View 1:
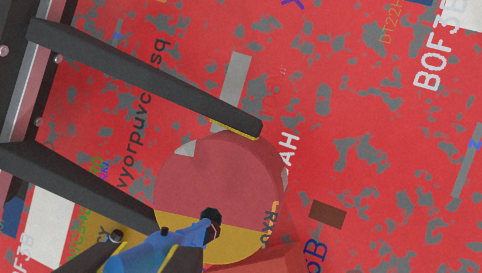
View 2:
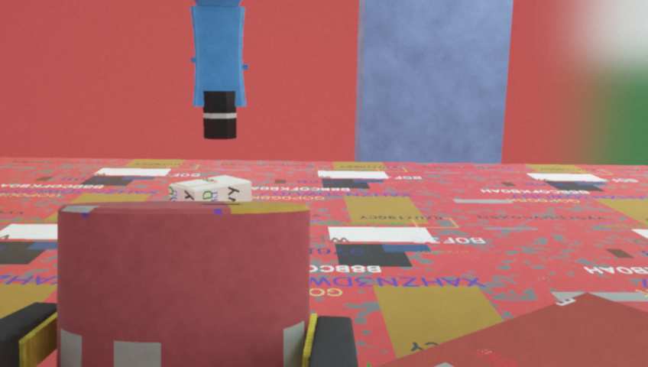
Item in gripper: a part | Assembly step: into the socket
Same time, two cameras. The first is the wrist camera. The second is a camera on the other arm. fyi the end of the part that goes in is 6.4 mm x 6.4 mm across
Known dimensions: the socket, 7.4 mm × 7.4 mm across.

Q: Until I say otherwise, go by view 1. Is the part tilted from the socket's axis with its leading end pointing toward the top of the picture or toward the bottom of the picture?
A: down
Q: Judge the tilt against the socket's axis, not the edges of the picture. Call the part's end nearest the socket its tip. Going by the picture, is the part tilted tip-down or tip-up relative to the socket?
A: tip-down
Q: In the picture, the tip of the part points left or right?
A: right
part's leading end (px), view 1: (211, 229)
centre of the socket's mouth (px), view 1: (210, 218)
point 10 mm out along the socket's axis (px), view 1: (203, 225)
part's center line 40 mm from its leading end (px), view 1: (150, 261)
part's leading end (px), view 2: (220, 137)
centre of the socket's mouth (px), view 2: (221, 204)
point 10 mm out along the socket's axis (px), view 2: (221, 152)
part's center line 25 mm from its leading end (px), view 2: (217, 7)
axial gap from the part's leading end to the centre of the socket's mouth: 13 mm
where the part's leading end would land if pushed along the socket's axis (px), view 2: (220, 203)
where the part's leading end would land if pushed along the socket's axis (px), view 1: (220, 219)
